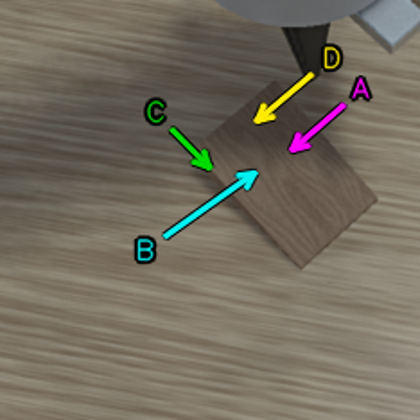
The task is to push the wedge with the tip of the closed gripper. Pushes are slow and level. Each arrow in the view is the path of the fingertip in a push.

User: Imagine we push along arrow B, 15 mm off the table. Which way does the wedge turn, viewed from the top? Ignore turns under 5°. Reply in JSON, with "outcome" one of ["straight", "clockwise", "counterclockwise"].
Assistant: {"outcome": "straight"}
